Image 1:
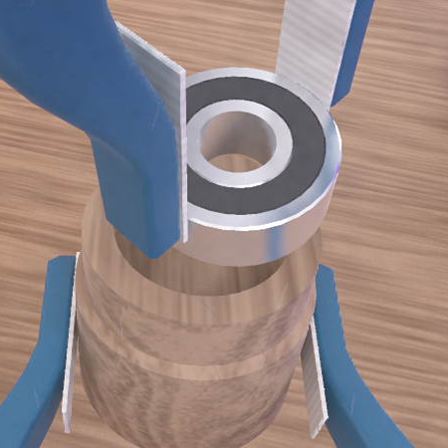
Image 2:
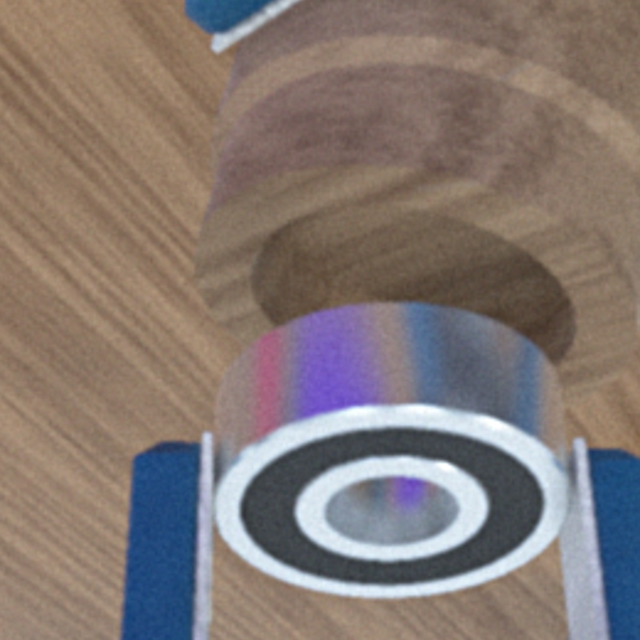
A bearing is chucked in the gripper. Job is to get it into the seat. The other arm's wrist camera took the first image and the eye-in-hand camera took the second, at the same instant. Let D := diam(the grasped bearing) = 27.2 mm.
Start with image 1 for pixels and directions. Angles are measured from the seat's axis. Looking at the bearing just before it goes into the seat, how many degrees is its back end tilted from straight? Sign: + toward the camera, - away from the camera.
+13°

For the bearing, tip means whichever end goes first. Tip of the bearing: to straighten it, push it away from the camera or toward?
Toward

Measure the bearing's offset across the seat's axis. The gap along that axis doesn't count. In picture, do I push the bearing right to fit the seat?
No

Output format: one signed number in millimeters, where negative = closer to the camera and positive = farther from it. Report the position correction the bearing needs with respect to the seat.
3

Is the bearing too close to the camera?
Yes.

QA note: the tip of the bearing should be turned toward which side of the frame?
Left

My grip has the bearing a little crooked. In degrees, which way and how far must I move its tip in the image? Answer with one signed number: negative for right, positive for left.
3°
